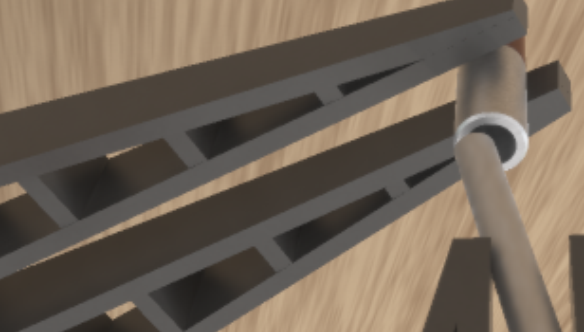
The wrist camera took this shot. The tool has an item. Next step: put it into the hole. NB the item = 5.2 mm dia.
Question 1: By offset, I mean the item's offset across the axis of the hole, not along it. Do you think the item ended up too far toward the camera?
Yes

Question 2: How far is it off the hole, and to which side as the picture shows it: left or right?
2 mm to the left

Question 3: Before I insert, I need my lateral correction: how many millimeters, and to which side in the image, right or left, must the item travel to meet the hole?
2 mm, right

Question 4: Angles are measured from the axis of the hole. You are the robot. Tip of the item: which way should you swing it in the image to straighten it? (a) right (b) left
a

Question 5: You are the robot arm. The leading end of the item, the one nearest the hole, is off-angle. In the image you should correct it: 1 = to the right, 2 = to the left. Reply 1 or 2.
1
